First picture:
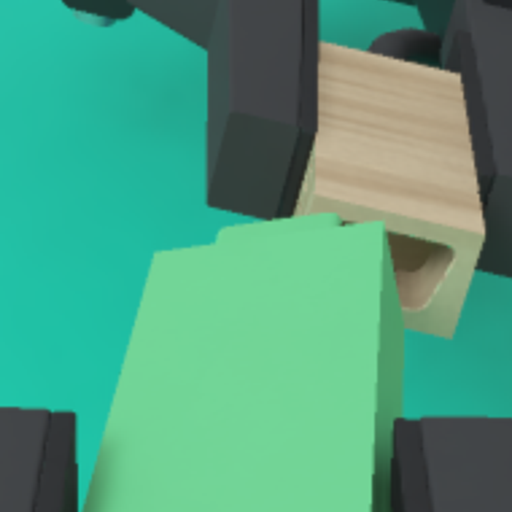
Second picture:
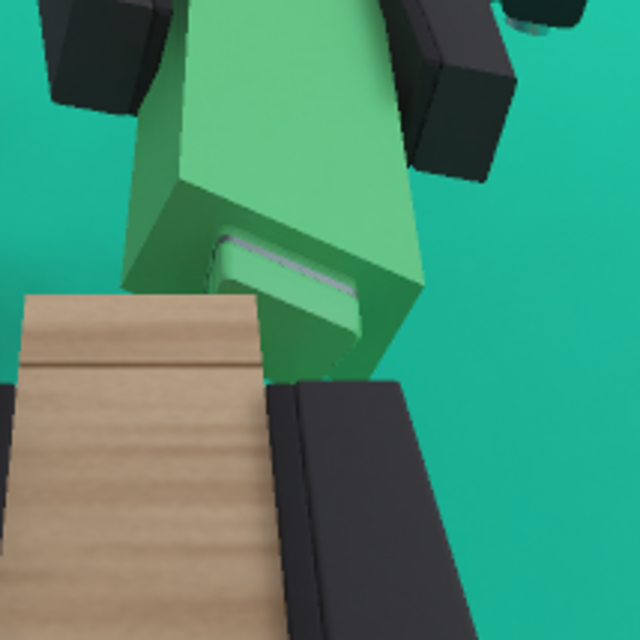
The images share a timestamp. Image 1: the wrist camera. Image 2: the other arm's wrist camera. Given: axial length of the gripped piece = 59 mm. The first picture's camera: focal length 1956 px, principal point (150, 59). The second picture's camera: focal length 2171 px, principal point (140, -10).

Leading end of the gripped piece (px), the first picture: (284, 250)
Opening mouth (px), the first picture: (383, 267)
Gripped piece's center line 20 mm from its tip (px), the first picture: (265, 382)
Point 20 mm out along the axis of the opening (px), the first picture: (390, 403)
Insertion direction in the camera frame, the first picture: [0.09, -0.37, 0.92]
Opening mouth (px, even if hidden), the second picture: (140, 364)
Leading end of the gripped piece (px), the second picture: (273, 339)
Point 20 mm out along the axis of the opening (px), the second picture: (140, 207)
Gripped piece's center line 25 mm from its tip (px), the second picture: (268, 154)
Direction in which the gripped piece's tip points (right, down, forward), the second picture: [-0.04, 0.38, -0.92]
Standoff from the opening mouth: 2 mm
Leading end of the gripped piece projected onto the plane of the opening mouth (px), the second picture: (275, 357)
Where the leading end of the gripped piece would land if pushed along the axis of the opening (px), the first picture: (285, 238)
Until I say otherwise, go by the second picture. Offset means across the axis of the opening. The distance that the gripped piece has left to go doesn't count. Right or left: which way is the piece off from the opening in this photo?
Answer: It's off to the right.
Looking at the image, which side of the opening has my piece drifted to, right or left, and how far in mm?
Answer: Right, 8 mm
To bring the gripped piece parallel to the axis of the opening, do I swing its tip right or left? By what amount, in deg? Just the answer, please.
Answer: Right, 3°
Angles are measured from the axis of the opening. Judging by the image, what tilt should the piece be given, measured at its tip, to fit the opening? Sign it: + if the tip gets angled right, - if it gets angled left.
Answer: 3°
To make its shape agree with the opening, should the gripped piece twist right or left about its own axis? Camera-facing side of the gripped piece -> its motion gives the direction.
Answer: Left
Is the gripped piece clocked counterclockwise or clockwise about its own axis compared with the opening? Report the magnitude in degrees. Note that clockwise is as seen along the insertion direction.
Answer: Counterclockwise, 25°
